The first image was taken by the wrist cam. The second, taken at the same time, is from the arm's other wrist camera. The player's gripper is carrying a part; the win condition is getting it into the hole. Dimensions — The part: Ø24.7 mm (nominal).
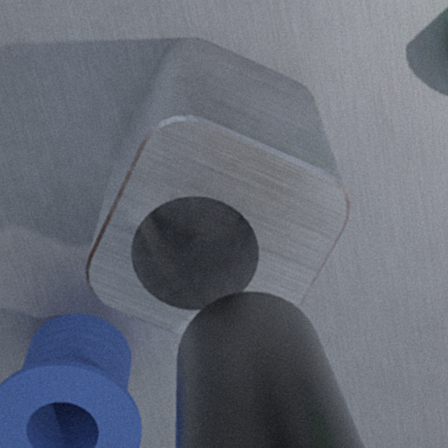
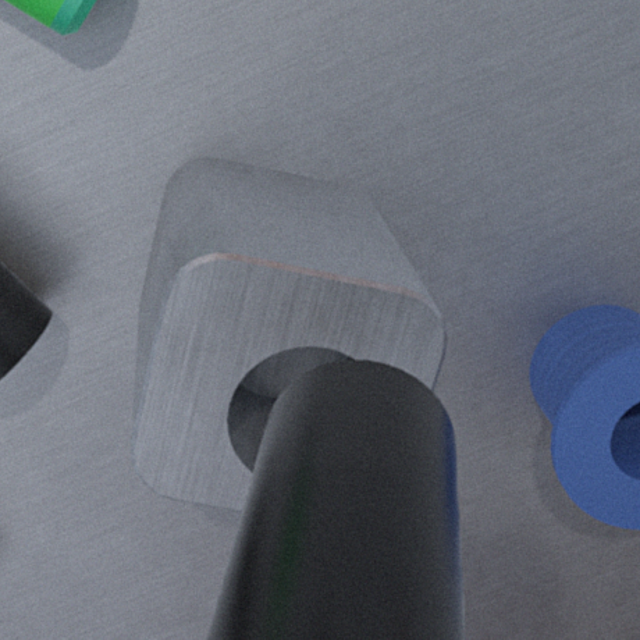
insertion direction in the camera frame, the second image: [-0.04, -0.33, 0.94]
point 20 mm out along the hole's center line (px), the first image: [193, 308]
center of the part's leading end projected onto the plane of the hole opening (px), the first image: [244, 279]
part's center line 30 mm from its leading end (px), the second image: [343, 583]
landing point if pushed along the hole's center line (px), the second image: [329, 357]
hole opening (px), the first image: [195, 254]
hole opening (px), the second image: [306, 419]

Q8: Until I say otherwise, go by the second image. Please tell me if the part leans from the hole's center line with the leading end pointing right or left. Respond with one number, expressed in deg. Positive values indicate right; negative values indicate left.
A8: 12

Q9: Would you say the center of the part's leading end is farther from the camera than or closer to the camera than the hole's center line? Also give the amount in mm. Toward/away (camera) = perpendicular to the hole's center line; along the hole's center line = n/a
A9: closer, 9.2 mm
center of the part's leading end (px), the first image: [249, 361]
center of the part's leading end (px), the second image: [359, 445]
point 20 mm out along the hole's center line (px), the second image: [323, 485]
